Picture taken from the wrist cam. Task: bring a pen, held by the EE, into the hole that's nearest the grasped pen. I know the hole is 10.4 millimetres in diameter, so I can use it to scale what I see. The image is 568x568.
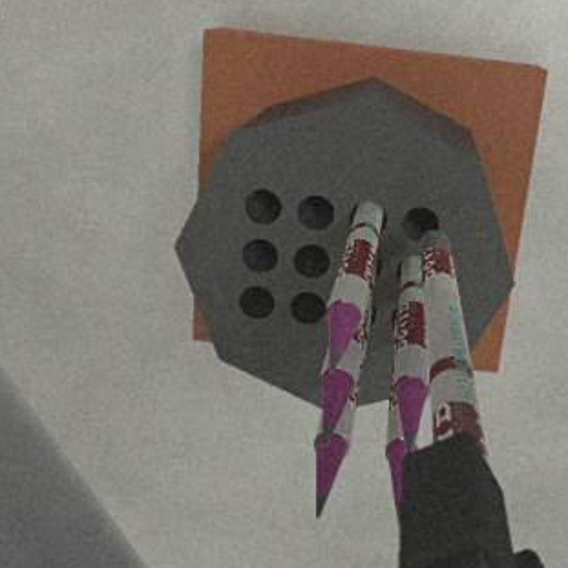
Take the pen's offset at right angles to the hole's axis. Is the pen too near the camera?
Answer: Yes

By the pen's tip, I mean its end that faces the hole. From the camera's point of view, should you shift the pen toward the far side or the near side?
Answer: The far side

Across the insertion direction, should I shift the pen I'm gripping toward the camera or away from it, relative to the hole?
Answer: I should shift it away from the camera.

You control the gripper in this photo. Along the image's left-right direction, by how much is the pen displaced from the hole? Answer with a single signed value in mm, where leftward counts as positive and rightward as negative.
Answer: -3.5 mm

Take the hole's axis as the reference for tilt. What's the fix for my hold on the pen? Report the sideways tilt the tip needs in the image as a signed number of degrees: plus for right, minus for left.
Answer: 2°

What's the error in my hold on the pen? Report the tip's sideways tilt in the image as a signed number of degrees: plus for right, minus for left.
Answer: -2°

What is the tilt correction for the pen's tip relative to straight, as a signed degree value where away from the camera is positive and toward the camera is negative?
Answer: +2°
